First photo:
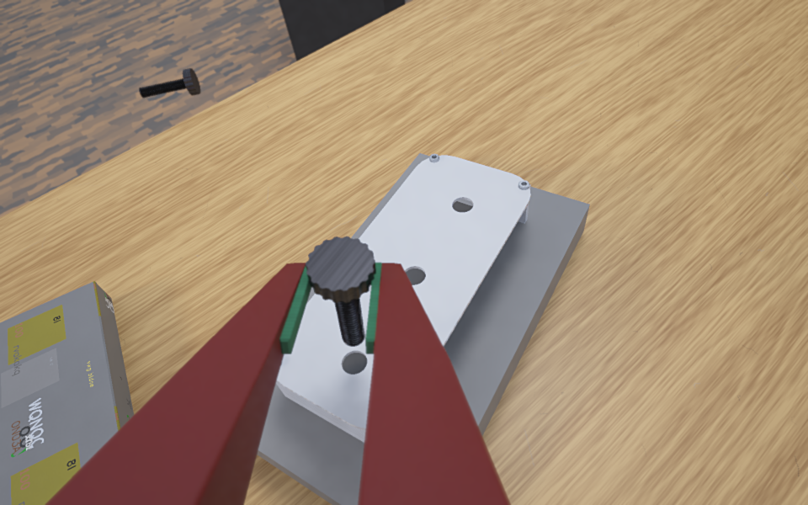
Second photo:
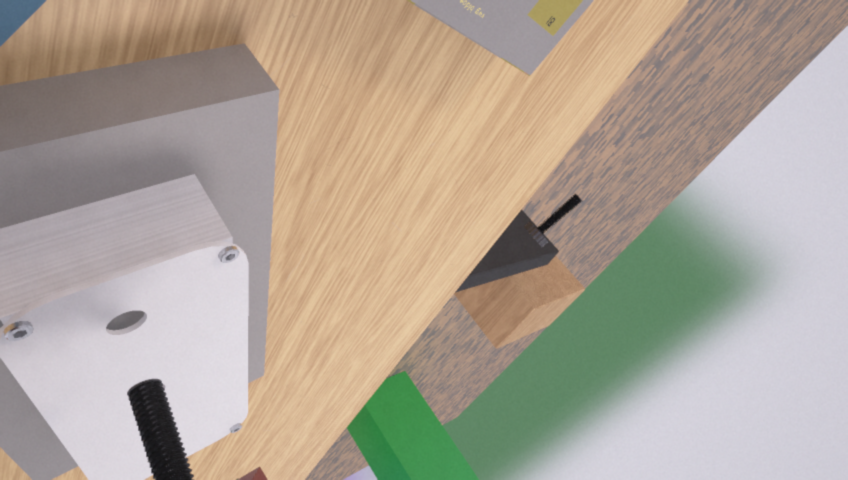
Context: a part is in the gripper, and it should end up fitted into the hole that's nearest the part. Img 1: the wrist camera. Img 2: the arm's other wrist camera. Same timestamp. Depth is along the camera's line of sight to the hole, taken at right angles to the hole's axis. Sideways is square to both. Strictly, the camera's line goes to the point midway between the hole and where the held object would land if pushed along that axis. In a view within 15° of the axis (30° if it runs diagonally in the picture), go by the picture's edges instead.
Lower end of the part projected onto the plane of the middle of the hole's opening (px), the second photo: [119, 330]
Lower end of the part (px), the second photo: [144, 386]
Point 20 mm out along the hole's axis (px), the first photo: [343, 334]
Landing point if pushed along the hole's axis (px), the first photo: [362, 360]
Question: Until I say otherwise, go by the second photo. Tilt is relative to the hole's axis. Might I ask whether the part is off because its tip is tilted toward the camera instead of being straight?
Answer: Yes
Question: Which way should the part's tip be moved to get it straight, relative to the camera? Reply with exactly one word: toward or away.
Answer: away
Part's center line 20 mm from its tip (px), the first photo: [347, 304]
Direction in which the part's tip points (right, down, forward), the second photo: [-0.48, -0.78, 0.40]
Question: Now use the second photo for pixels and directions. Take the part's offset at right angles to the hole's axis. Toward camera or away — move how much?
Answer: 2.0 mm toward the camera.
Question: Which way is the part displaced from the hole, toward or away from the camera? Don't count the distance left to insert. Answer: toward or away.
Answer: away
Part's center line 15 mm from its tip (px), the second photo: [163, 445]
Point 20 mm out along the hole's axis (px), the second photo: [157, 389]
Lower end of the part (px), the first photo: [353, 336]
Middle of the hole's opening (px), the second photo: [126, 322]
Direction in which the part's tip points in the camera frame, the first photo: [0.01, 0.63, 0.78]
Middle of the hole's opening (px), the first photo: [354, 362]
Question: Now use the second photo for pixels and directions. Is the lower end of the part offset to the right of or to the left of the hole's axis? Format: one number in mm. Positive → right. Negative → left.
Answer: -2.2
